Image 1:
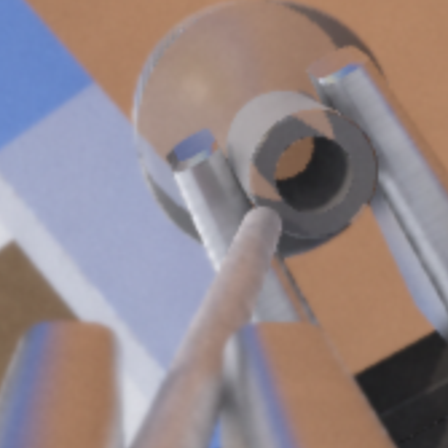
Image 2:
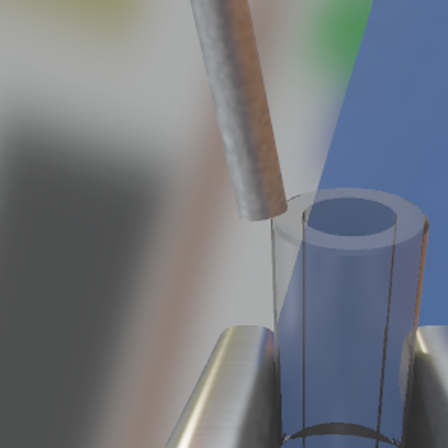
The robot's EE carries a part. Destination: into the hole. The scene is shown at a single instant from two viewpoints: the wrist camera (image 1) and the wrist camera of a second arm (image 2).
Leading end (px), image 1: [262, 226]
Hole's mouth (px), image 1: [314, 175]
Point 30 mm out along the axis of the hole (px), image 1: [363, 217]
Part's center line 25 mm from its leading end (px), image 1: [243, 272]
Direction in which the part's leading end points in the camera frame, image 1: [0.19, -0.30, 0.93]
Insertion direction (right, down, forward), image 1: [0.00, -0.29, 0.96]
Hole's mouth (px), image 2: [349, 215]
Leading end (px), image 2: [263, 212]
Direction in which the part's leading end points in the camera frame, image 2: [0.17, 0.85, 0.50]
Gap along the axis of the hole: 1.2 mm
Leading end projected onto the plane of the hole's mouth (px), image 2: [264, 224]
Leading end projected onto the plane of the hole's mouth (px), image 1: [261, 224]
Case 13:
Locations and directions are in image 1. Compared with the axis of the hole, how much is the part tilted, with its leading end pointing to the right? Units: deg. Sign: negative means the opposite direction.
11
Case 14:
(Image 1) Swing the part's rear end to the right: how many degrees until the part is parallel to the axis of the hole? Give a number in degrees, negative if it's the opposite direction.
11
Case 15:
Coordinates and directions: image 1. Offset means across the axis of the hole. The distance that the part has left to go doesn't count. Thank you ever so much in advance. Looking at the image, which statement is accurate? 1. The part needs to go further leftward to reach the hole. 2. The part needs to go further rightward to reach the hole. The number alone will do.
2
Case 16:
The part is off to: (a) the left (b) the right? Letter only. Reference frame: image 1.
a
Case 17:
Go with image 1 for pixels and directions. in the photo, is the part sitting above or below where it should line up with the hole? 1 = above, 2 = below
2
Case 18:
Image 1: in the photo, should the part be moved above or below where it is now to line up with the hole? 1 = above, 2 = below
1
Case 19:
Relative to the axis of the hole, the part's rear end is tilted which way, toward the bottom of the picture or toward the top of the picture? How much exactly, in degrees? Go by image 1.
1° down
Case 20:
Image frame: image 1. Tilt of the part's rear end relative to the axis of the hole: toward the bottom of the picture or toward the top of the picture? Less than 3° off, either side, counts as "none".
none
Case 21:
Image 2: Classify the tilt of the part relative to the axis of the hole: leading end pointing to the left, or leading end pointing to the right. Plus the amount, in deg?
10° right
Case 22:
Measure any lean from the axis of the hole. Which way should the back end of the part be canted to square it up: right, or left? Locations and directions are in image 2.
It should be canted right.
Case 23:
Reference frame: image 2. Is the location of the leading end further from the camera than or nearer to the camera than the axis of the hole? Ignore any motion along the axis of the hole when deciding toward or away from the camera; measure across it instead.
Nearer
